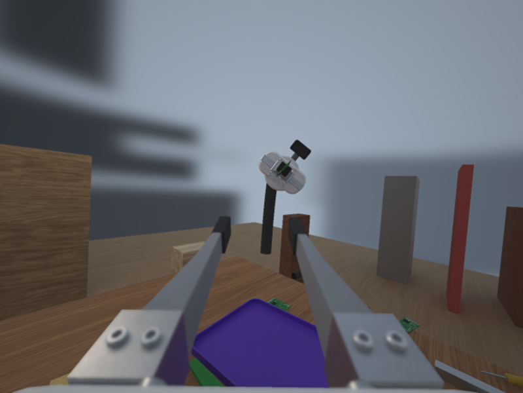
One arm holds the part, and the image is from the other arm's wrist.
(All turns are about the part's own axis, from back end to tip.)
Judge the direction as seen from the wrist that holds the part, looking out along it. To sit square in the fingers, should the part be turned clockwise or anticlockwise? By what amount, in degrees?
6° clockwise
